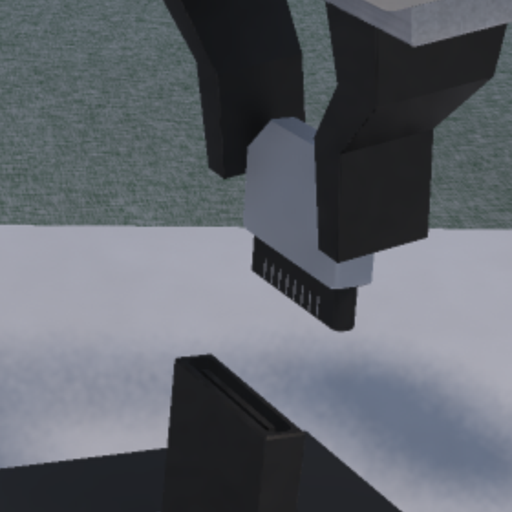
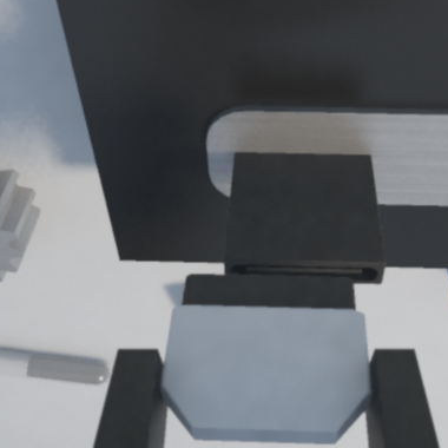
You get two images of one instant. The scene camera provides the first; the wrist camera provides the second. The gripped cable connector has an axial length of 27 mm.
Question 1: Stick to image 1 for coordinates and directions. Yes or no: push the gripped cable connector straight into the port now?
No. Move the gripped cable connector 8.5 mm left and 12.7 mm to the near side. Then guide it straight in.
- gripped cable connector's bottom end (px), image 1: [300, 298]
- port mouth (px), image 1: [237, 393]
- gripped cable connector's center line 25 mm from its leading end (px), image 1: [312, 151]
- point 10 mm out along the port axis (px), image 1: [243, 335]
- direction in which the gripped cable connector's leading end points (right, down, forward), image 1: [0.00, 0.90, 0.43]
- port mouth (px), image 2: [303, 273]
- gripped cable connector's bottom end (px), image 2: [269, 281]
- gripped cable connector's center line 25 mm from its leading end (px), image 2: [264, 419]
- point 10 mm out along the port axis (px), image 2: [304, 314]
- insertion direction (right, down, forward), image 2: [0.03, -0.67, 0.74]
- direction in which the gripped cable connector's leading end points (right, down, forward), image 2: [0.03, -0.70, 0.72]
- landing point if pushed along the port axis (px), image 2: [271, 228]
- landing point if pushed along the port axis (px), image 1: [292, 368]
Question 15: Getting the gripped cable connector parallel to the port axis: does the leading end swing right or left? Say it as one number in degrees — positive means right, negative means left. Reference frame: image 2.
0
